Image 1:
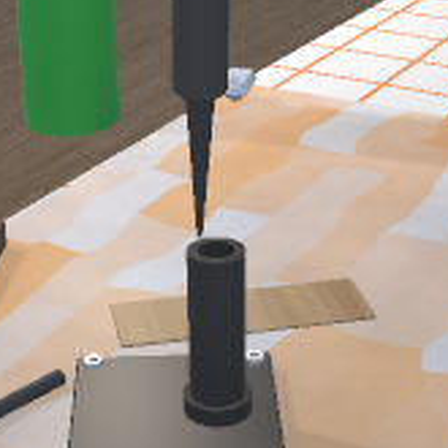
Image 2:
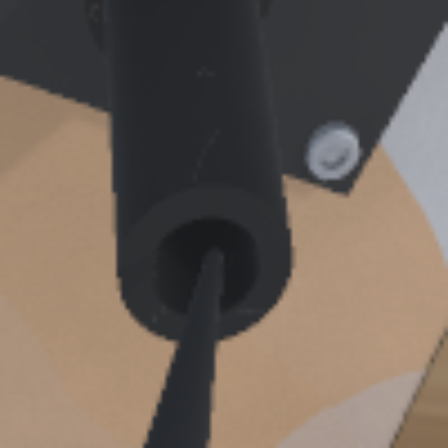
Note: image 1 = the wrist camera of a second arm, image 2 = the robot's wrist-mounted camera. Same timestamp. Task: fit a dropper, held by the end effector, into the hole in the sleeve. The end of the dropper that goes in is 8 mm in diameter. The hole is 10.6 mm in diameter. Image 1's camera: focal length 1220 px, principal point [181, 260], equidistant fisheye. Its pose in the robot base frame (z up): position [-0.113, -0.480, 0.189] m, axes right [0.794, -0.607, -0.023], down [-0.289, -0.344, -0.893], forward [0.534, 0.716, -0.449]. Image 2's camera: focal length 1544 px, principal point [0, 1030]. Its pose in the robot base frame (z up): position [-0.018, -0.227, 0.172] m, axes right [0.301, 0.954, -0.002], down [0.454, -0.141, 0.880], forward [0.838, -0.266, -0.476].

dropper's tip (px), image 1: [199, 236]
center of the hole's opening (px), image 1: [216, 249]
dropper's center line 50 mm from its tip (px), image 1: [200, 79]
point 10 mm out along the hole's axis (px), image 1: [215, 217]
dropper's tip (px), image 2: [214, 256]
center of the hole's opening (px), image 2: [204, 268]
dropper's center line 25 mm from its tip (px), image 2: [180, 430]
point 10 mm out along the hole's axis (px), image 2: [211, 337]
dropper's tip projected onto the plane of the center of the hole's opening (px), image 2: [211, 221]
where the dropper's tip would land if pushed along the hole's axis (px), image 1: [200, 252]
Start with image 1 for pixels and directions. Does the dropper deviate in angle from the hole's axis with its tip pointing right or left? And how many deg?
left, 1°
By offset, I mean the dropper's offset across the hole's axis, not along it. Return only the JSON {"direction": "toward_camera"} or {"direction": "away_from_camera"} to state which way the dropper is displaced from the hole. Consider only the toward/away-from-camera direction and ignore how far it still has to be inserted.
{"direction": "toward_camera"}
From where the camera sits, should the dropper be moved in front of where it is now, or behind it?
behind
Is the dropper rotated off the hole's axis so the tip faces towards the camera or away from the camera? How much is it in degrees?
away, 11°
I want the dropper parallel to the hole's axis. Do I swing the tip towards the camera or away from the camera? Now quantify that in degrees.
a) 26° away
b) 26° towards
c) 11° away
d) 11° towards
d
